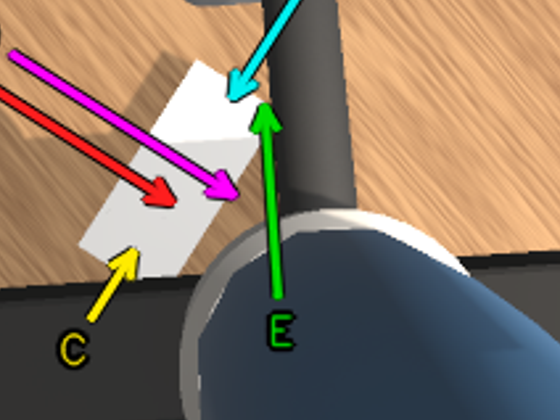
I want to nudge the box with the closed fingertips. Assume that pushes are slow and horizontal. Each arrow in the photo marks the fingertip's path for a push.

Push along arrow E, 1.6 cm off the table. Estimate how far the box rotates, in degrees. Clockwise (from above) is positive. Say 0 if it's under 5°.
-21
